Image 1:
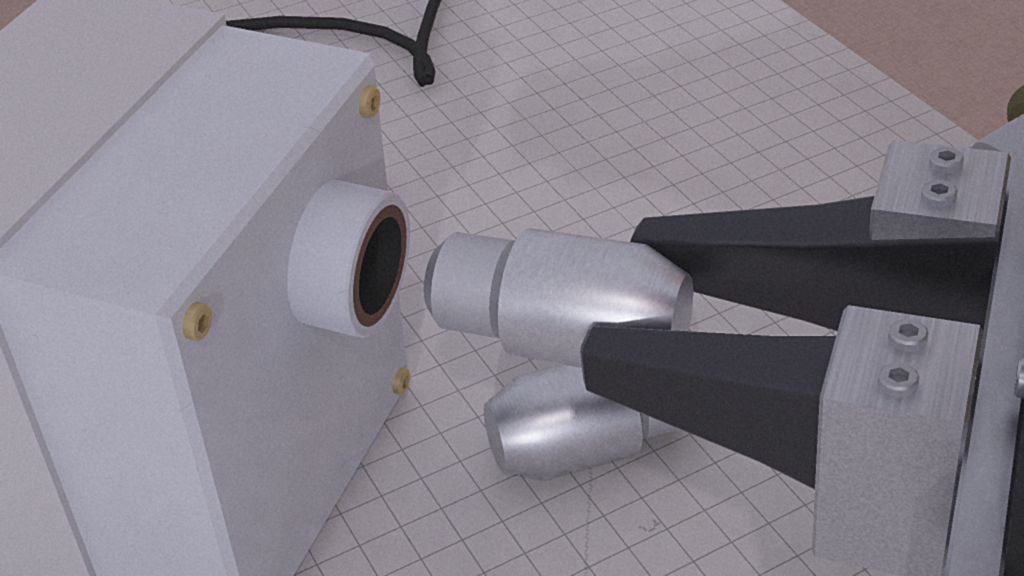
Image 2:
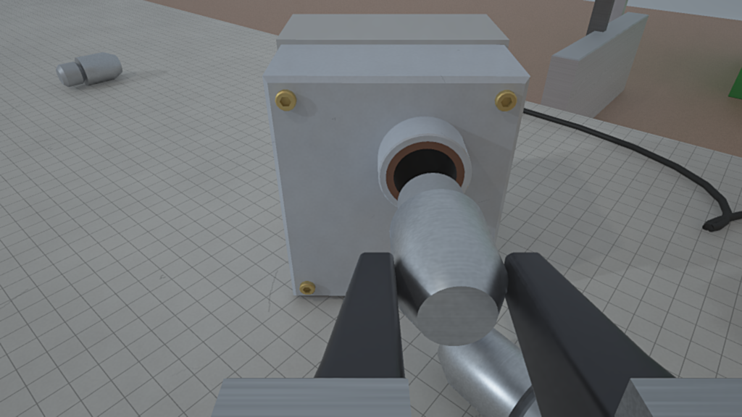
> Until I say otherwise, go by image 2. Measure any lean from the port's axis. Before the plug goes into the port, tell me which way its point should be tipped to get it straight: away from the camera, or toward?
Toward
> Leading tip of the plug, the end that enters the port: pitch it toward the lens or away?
Toward the lens
